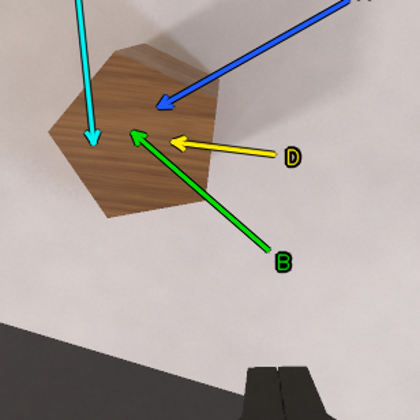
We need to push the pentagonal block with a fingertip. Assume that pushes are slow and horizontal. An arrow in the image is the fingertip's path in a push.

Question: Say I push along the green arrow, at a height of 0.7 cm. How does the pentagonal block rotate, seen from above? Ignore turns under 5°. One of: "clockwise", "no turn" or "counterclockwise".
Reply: clockwise
